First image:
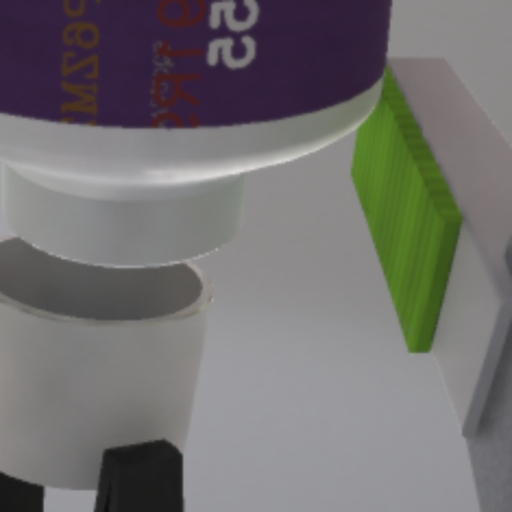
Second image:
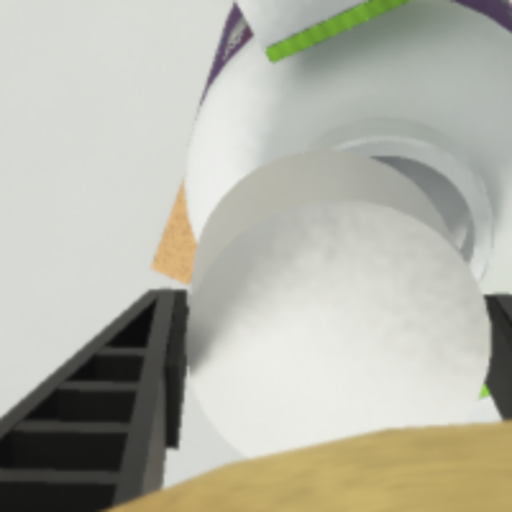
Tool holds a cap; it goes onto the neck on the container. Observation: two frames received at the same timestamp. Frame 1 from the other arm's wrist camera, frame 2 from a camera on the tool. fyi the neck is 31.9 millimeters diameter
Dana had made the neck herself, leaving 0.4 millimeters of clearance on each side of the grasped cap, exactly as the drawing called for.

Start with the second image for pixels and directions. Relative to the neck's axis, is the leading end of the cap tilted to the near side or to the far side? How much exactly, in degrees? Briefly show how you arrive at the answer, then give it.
If it were straight, the cap would be seen about 25° from end-on
It's seen about 19° from end-on
Its rear end leans 25 - 19 = 6° to the near side, so its leading end points to the far side
So: Far side, 6°

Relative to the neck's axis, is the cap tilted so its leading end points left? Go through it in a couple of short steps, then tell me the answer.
Leading end at (322, 276)
20 mm back along its center line: (333, 327)
If it were straight, that would be at (321, 345)
The difference has a component of 12.2 px right
At about 8.16 px/mm, that's 12.2 / 8.16 = 1.5 mm
Its rear end leans asin(1.5 / 20) = 4° that way, so its leading end points left
So: Yes

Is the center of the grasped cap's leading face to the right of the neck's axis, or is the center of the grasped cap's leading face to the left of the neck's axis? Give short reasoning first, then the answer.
Leading end at (322, 276), neck at (384, 239)
Gap along the axis ≈ 13.5 mm
Pushed straight on, it lands at (323, 237)
Its miss has a component of 60.6 px left
Scale that way ≈ 6.85 px/mm
Offset = 60.6 / 6.85 = 8.8 mm
So: Left
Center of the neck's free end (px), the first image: (122, 213)
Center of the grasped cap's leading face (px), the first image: (90, 272)
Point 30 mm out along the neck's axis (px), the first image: (111, 396)
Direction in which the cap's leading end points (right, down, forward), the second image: [0.06, -0.24, 0.97]
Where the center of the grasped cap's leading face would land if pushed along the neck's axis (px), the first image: (93, 189)

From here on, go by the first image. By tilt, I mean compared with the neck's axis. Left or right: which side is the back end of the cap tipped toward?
Left

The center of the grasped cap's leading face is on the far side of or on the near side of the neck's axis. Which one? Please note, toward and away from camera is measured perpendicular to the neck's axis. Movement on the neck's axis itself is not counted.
Far side
